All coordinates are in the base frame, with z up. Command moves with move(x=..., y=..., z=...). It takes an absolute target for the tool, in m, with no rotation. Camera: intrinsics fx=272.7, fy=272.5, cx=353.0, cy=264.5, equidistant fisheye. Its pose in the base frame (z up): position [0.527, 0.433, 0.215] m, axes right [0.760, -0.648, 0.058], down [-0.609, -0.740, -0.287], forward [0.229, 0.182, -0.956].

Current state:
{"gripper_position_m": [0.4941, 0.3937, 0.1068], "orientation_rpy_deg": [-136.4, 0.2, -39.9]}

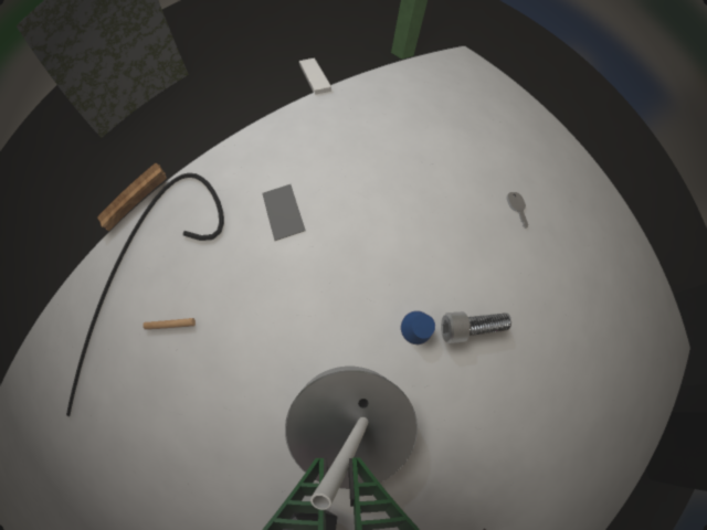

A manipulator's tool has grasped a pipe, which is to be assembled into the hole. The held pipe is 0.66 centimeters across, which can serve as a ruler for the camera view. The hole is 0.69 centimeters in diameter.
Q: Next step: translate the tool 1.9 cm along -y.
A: move(x=0.4941, y=0.3747, z=0.1068)
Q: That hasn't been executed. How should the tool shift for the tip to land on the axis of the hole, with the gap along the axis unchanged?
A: move(x=0.5026, y=0.4033, z=0.1068)
